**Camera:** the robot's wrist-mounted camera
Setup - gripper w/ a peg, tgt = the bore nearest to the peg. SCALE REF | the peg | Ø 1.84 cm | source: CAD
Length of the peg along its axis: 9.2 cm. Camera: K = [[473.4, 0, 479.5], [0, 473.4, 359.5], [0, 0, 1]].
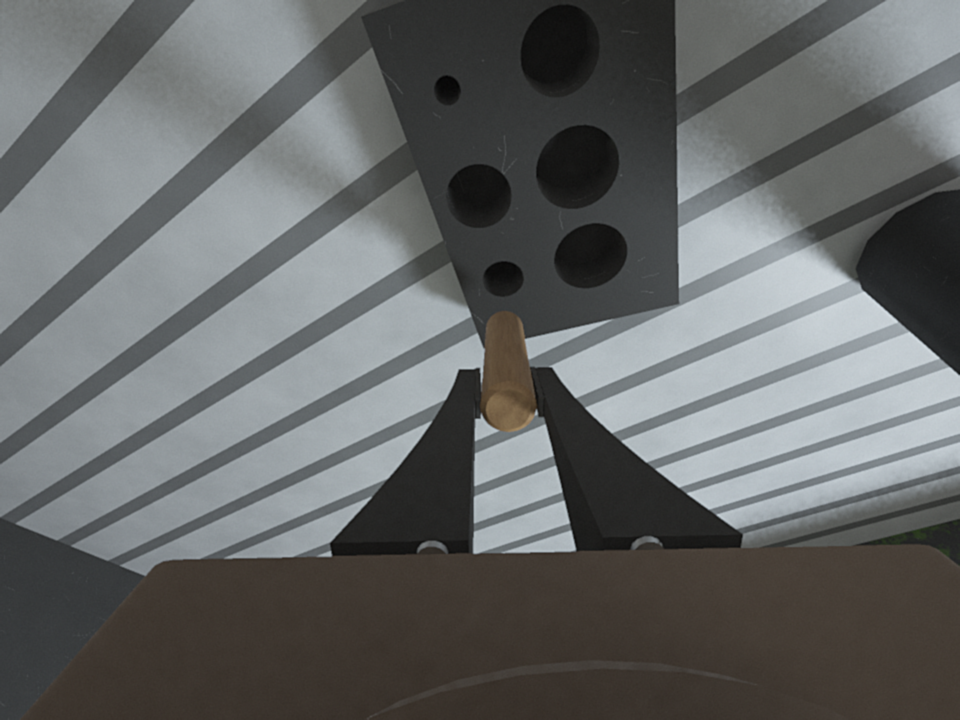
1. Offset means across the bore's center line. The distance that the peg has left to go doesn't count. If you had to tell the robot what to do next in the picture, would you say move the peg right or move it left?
I'd say move it right.
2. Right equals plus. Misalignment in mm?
-1.4 mm
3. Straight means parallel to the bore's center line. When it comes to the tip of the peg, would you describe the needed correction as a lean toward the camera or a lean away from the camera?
Toward
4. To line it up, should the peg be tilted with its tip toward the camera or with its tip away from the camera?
Tilt it 21° with its tip toward the camera.
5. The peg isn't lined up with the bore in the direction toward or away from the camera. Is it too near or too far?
Too far
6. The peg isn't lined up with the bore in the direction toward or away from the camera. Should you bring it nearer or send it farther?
Nearer
